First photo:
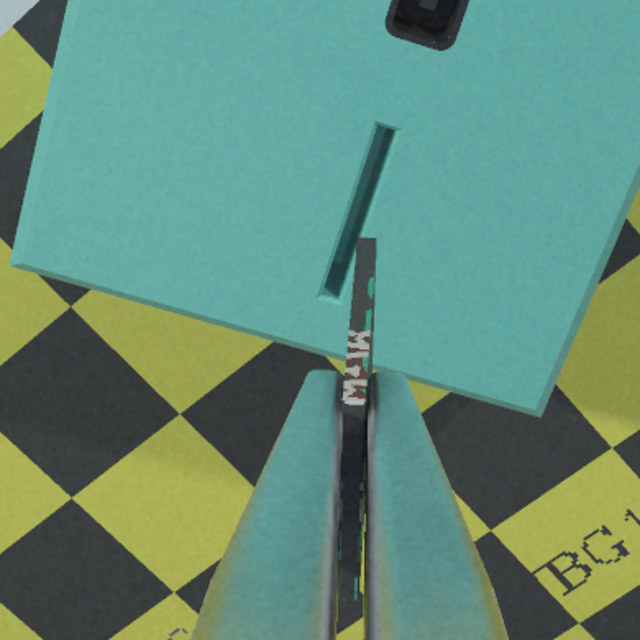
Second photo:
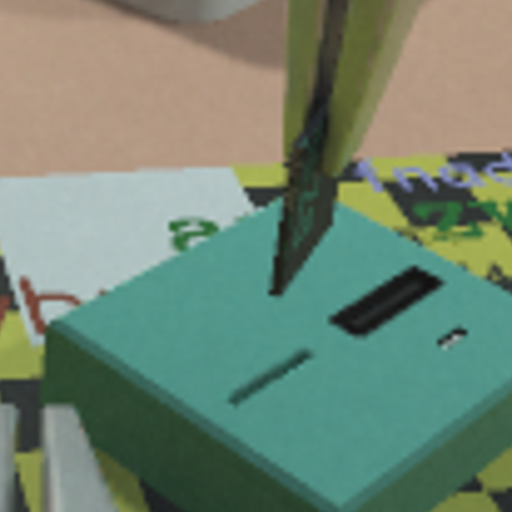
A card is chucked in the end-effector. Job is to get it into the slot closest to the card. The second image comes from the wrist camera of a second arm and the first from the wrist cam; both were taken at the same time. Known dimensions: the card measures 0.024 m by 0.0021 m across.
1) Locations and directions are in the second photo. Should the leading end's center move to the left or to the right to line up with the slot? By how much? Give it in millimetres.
0.5 mm left
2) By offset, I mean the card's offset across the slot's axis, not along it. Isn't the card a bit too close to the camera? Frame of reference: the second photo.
Yes
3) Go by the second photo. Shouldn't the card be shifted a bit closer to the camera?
No
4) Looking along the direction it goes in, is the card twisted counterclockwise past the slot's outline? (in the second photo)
Yes.
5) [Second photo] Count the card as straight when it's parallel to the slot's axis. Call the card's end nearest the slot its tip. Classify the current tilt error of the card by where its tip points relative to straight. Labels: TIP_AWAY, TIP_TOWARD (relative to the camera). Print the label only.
TIP_AWAY
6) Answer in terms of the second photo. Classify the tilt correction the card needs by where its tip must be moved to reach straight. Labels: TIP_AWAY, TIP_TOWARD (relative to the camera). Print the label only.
TIP_TOWARD
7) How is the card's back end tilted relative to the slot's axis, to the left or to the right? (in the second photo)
Left
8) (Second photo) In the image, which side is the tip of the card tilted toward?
Right
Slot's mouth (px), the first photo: (357, 216)
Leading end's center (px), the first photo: (364, 331)
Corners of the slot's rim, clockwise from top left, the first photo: (377, 126), (396, 131), (338, 301), (321, 296)
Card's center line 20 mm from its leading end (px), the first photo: (356, 434)
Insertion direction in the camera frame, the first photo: [0.03, -0.48, 0.87]
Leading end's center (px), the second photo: (301, 259)
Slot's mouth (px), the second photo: (270, 375)
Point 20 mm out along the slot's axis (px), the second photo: (290, 294)
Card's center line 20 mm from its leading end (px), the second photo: (316, 169)
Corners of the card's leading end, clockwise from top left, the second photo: (321, 222), (331, 225), (279, 299), (268, 295)
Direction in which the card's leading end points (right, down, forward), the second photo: [0.03, 0.68, 0.73]
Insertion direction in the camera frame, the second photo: [-0.05, 0.73, 0.68]
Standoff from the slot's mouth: 29.6 mm
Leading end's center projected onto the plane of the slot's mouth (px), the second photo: (271, 383)
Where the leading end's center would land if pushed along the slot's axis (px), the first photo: (365, 232)
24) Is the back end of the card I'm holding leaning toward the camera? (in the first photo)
No.
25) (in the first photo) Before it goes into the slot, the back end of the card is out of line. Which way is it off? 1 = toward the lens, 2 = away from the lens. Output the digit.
2
